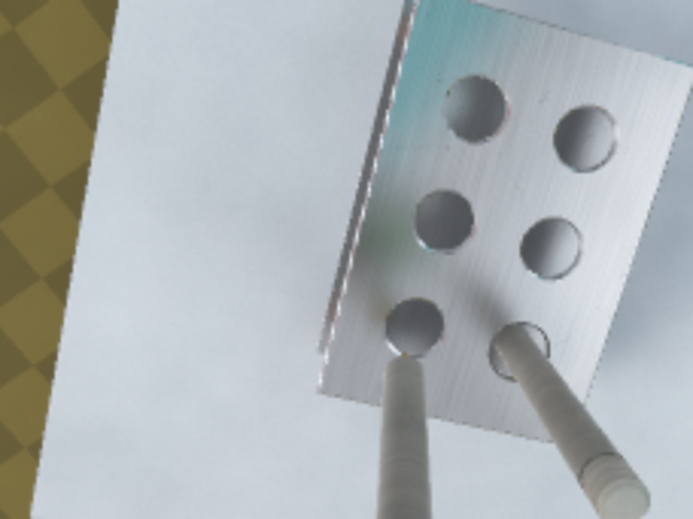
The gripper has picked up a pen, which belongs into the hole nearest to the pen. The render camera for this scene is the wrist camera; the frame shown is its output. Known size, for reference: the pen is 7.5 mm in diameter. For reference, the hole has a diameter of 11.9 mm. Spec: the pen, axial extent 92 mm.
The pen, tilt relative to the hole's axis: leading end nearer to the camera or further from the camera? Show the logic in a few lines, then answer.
Leading end at [404, 354]
50 mm back along its center line: [404, 493]
If it were straight, that would be at [437, 469]
The difference has a component of 13.0 px further from the camera
At about 6.57 px/mm, that's 13.0 / 6.57 = 2.0 mm
Its tail end leans asin(2.0 / 50) = 2° that way, so its leading end points nearer to the camera
Answer: Nearer
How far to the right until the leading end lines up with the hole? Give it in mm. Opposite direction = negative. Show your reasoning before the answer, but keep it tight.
Leading end at [404, 354], hole at [415, 328]
Gap along the axis ≈ 8.4 mm
Pushed straight in, it lands at [400, 340]
Its miss has a component of 18.3 px to the left
Scale that way ≈ 5.01 px/mm
Offset = 18.3 / 5.01 = 3.7 mm
Answer: 3.7
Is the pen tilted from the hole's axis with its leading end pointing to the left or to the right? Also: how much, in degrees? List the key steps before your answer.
Leading end at [404, 354]
50 mm back along its center line: [404, 493]
If it were straight, that would be at [437, 469]
The difference has a component of 39.4 px to the left
At about 7.28 px/mm, that's 39.4 / 7.28 = 5.4 mm
Its tail end leans asin(5.4 / 50) = 6° that way, so its leading end points to the right
Answer: Right, 6 degrees
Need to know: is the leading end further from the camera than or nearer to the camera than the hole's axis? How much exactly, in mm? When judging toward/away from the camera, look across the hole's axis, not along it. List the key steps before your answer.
Leading end at [404, 354], hole at [415, 328]
Gap along the axis ≈ 8.4 mm
Pushed straight in, it lands at [400, 340]
Its miss has a component of 7.1 px further from the camera
Scale that way ≈ 4.76 px/mm
Offset = 7.1 / 4.76 = 1.5 mm
Answer: Further, 1.5 mm
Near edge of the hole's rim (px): [406, 301]
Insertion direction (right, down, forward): [-0.09, -0.28, 0.96]
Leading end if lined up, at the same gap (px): [420, 341]
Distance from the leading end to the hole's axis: 3.9 mm
